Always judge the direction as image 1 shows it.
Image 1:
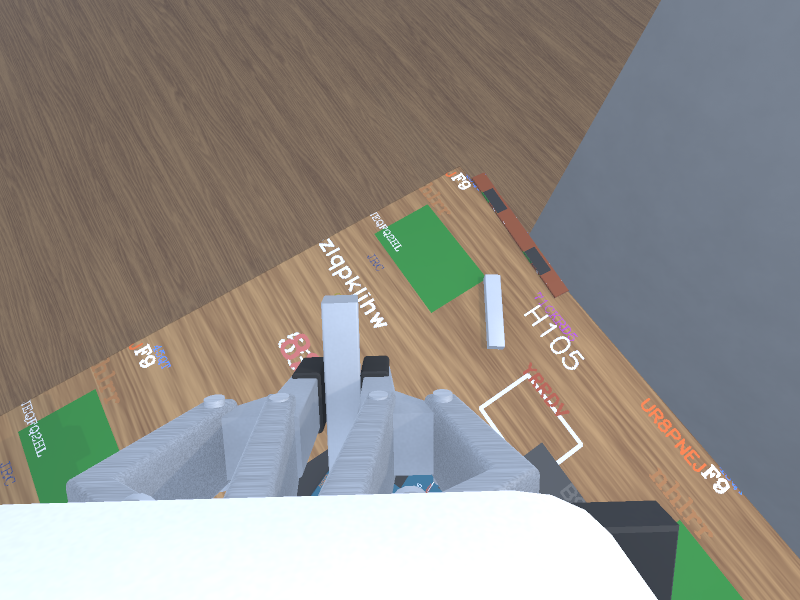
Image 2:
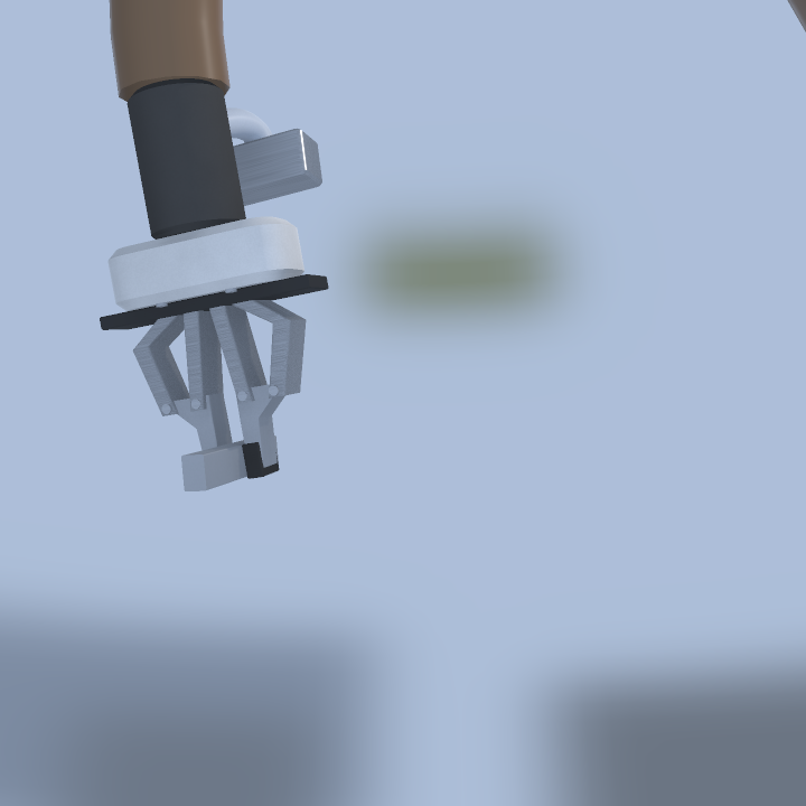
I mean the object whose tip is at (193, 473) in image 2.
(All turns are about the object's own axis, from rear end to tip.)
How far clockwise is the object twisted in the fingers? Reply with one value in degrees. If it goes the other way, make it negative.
-5.2
